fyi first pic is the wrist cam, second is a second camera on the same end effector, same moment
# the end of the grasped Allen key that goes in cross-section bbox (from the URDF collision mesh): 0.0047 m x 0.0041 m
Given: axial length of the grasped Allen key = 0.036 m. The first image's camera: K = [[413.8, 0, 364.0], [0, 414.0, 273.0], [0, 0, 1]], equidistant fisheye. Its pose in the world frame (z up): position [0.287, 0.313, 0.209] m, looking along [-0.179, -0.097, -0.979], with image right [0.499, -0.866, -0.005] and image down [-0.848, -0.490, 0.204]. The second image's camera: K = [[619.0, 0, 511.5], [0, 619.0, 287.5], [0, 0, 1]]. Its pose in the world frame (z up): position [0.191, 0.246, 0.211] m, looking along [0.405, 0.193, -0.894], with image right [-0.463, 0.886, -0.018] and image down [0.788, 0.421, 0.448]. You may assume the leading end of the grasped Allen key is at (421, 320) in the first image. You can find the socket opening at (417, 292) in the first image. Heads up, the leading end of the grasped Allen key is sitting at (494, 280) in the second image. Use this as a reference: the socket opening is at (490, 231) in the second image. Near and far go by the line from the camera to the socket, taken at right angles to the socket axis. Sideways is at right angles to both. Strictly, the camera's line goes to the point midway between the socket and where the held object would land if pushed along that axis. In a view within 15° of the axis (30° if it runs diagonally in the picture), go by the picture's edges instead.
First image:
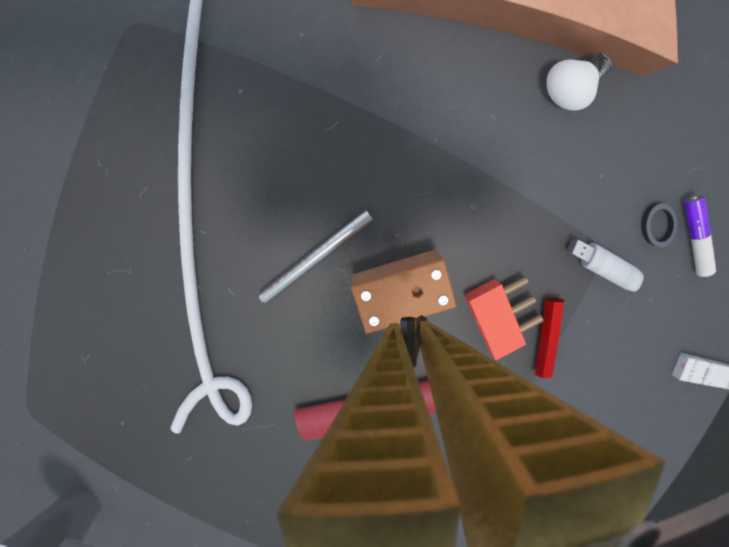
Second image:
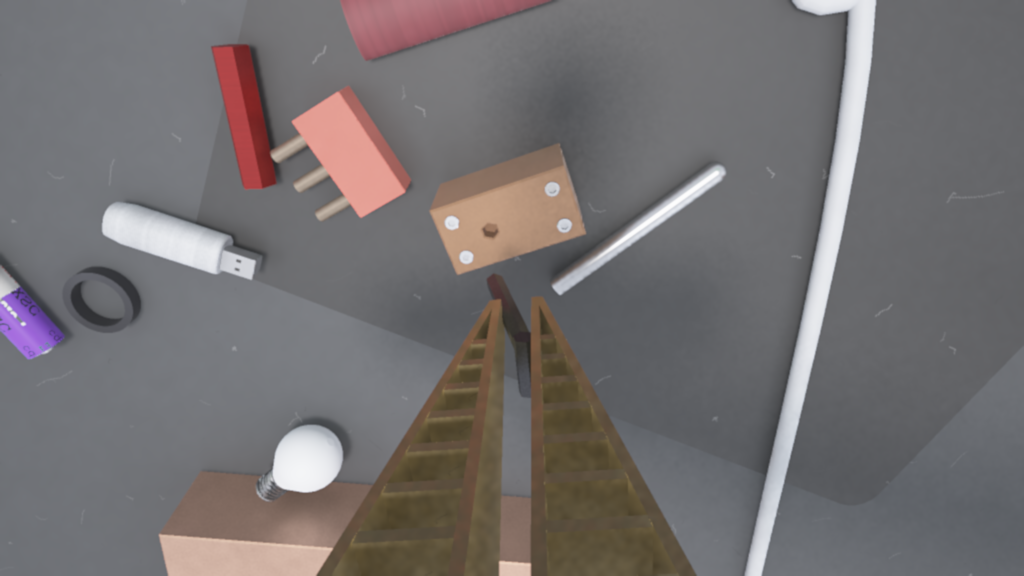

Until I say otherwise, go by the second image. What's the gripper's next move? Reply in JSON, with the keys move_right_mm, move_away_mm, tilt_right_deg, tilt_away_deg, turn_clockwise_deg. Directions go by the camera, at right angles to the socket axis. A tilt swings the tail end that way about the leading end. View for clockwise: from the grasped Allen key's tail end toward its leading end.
{"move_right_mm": -2.8, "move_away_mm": 1.4, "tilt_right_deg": -13, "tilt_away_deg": 3, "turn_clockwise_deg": -14}
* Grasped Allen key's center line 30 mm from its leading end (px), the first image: (410, 352)
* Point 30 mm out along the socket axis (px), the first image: (426, 311)
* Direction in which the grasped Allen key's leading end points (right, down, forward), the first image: [0.24, -0.21, 0.95]
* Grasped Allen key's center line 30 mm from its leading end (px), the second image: (520, 337)
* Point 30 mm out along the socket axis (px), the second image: (484, 271)
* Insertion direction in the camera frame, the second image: [0.02, -0.45, 0.89]
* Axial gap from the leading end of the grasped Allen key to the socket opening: 3.8 cm
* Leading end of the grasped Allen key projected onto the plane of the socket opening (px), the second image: (499, 228)
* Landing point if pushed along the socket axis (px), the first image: (410, 294)

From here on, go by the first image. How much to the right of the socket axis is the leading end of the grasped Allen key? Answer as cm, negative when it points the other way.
-0.3

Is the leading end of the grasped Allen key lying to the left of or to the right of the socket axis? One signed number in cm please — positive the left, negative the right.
0.3
